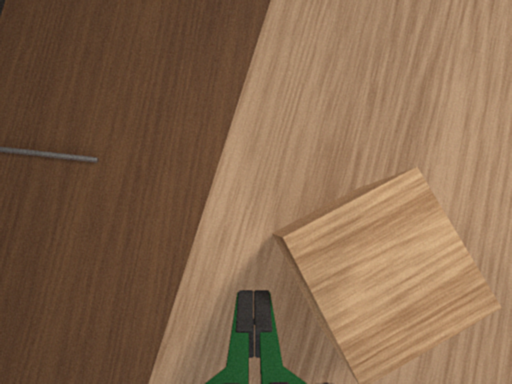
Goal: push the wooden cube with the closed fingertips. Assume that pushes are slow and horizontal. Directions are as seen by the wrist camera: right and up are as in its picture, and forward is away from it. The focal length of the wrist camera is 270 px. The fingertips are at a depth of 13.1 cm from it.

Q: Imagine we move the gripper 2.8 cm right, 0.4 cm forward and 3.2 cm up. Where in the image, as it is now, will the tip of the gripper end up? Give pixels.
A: (310, 234)

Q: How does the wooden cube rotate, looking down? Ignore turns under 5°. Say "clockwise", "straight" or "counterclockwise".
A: clockwise
